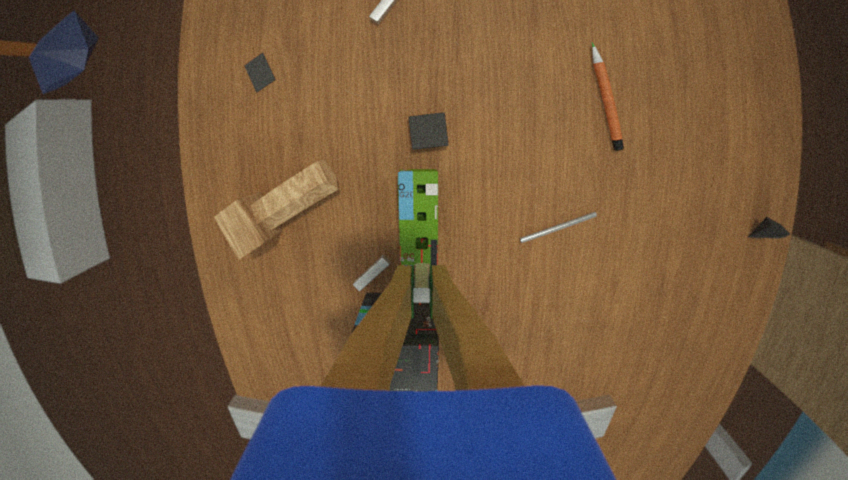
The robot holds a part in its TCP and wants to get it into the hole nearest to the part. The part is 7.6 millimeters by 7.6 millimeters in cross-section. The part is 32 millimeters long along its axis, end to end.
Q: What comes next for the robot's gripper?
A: Move the part 2.5 mm toward the viewer. Then guide it straight in.

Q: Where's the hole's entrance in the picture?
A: (421, 243)

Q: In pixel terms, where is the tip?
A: (422, 269)

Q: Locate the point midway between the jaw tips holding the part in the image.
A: (421, 282)

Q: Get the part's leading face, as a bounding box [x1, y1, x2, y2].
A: [415, 263, 429, 276]

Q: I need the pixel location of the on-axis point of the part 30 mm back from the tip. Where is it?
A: (421, 293)

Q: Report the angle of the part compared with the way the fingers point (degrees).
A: 1.3°

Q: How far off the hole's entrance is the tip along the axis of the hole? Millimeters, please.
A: 41.3 mm

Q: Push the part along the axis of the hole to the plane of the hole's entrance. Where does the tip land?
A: (422, 247)

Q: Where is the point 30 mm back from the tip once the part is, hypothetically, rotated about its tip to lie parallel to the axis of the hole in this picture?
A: (422, 293)

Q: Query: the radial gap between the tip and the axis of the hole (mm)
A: 2.6 mm
